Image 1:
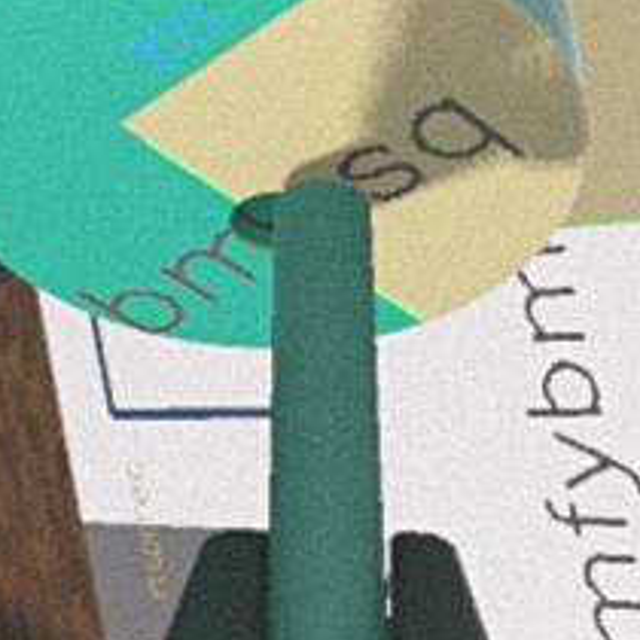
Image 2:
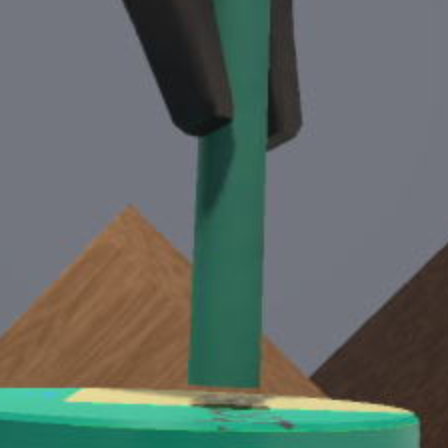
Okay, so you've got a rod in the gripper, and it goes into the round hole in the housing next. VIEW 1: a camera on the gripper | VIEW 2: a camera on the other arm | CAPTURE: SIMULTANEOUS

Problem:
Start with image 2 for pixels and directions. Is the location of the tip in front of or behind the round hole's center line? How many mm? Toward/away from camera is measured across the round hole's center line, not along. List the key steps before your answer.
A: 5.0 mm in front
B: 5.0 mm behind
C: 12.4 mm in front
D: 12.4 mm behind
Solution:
Image 2: tip at (223,386), round hole at (229,406)
Image 1: tip at (322,210), round hole at (279,223)
Let g be the gap along the axis, d the offset away from image 2's camera, and s the offset to the right in image 2
s ≈ -0.6 mm
In image 2 it looks 1.9 mm out along the axis: 1.0 g + 0.06 d = 1.9
In image 1 it looks 3.2 mm across the axis (right is positive): 0.73 d + 0.69 s = 3.2
Solving: g = 1.6 mm, d = 5.0 mm
So: B
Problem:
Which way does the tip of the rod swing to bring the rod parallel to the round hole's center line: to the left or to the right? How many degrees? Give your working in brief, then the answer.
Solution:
Tip at (223,386)
30 mm back along its center line: (234,94)
If it were straight, that would be at (229,92)
The difference has a component of 4.8 px to the right
At about 9.34 px/mm, that's 4.8 / 9.34 = 0.5 mm
Its rear end leans asin(0.5 / 30) = 1° that way, so its tip points to the left
So: 1 degree right
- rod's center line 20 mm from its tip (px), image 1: (325,465)
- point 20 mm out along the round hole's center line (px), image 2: (233,195)
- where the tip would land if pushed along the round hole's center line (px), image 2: (223,403)
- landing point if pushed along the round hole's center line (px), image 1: (323,192)
